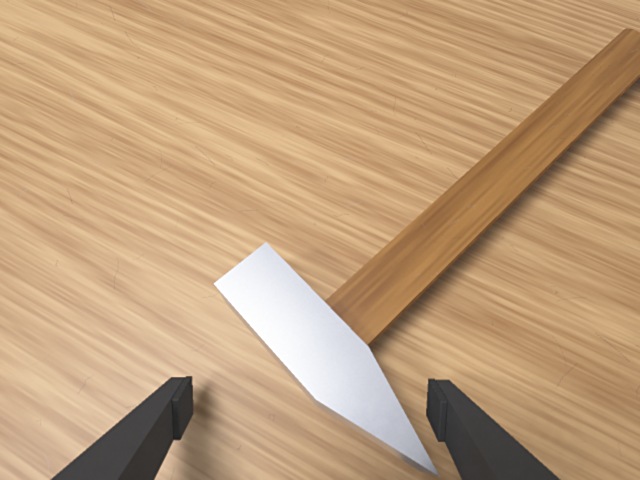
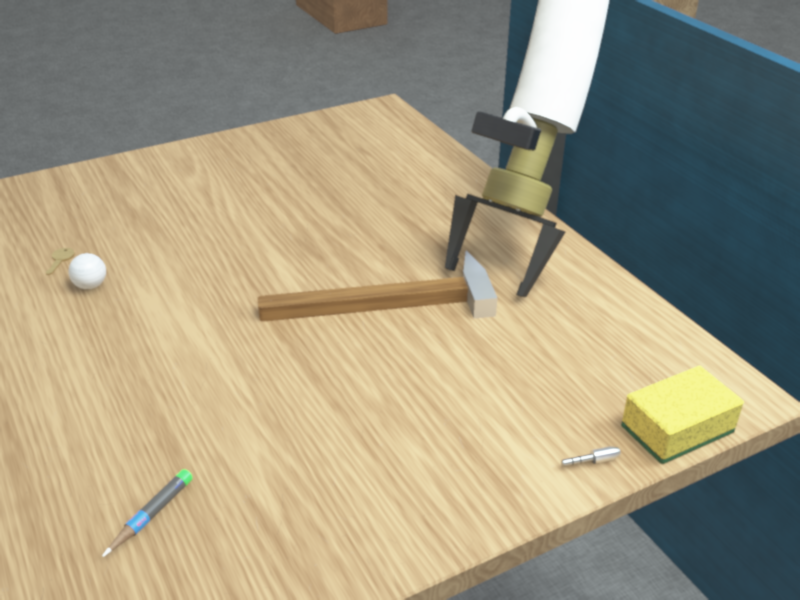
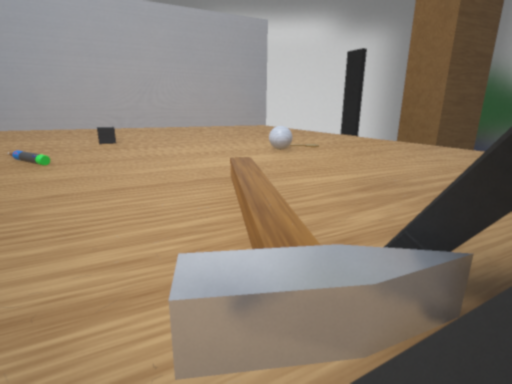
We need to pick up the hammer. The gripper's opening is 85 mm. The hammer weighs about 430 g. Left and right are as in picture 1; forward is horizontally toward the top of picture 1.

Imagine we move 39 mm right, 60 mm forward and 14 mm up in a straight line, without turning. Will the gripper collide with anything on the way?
Yes.
